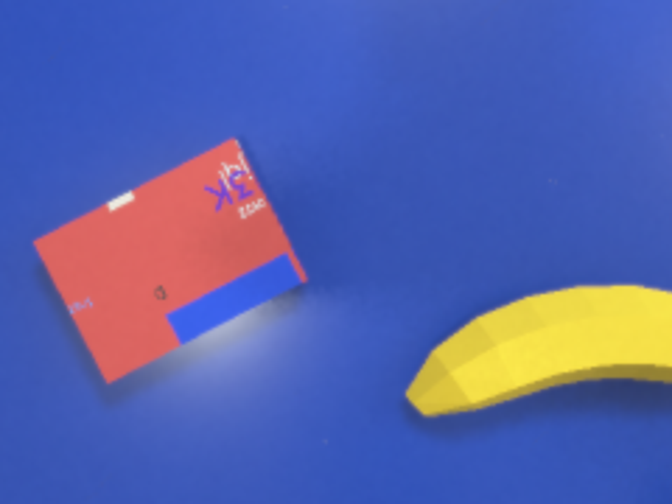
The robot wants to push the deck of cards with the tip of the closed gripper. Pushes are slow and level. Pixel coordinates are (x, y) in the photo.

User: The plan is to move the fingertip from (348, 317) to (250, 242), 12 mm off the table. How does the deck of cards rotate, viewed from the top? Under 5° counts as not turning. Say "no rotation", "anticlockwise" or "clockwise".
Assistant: anticlockwise
